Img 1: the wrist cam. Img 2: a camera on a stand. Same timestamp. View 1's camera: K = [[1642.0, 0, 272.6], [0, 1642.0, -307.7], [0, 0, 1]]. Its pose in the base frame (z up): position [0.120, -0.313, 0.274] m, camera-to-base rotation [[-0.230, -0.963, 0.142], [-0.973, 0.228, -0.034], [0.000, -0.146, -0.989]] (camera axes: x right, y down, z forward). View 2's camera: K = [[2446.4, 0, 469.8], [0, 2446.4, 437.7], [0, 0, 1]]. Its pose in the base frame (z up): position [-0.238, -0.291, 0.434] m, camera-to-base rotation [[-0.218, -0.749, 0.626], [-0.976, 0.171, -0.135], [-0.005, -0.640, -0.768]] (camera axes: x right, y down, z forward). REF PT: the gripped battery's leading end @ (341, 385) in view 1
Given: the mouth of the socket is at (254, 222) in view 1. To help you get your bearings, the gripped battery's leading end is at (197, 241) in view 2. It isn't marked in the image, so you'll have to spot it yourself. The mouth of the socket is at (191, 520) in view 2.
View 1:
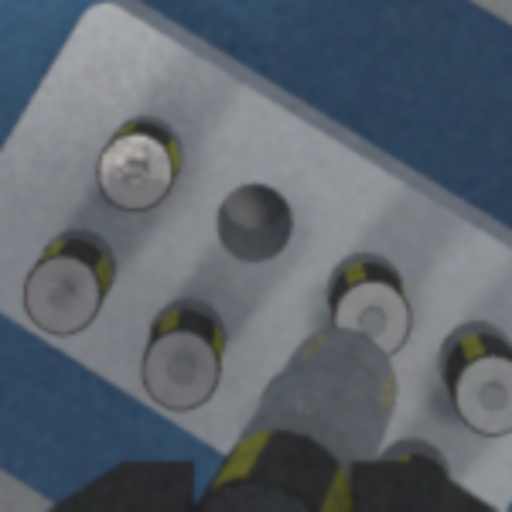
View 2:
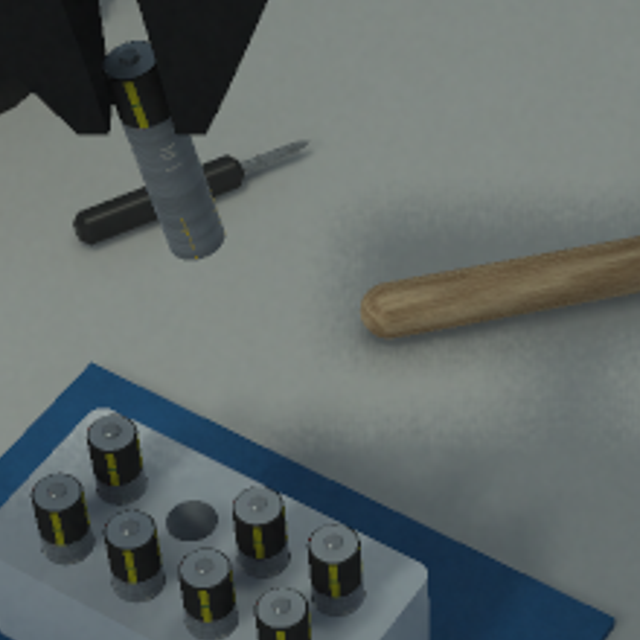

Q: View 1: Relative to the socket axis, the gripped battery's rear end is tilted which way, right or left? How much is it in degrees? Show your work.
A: Tip at (341, 385)
30 mm back along its center line: (289, 491)
If it were straight, that would be at (357, 495)
The difference has a component of 68.2 px left
At about 13.44 px/mm, that's 68.2 / 13.44 = 5.1 mm
Its rear end leans asin(5.1 / 30) = 10° that way, so its tip points right
Final answer: left, 10°
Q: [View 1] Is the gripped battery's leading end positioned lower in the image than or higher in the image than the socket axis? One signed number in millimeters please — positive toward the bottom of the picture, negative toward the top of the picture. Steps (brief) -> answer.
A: Tip at (341, 385), socket at (254, 222)
Gap along the axis ≈ 83.8 mm
Pushed straight in, it lands at (316, 226)
Its miss has a component of 3.4 px toward the bottom of the picture
Scale that way ≈ 7.26 px/mm
Offset = 3.4 / 7.26 = 0.5 mm
Final answer: 0.5
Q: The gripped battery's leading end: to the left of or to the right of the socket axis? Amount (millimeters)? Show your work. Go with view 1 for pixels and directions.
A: Tip at (341, 385), socket at (254, 222)
Gap along the axis ≈ 83.8 mm
Pushed straight in, it lands at (316, 226)
Its miss has a component of 62.4 px right
Scale that way ≈ 7.0 px/mm
Offset = 62.4 / 7.0 = 8.9 mm
Final answer: right, 8.9 mm
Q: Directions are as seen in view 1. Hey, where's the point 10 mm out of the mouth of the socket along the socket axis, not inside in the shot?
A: (253, 235)
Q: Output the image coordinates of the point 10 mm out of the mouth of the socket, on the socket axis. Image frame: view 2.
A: (187, 491)
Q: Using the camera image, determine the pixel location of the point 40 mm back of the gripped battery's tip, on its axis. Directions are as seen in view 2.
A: (137, 77)
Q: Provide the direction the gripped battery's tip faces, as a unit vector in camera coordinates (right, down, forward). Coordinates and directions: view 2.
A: [0.17, 0.64, 0.75]
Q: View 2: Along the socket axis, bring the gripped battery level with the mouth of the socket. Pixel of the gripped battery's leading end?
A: (234, 523)
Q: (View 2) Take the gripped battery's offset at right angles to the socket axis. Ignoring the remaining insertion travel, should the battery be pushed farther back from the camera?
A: Yes.
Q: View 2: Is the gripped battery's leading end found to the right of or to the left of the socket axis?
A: right
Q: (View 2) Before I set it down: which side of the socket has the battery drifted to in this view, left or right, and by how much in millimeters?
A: Right, 8.7 millimeters
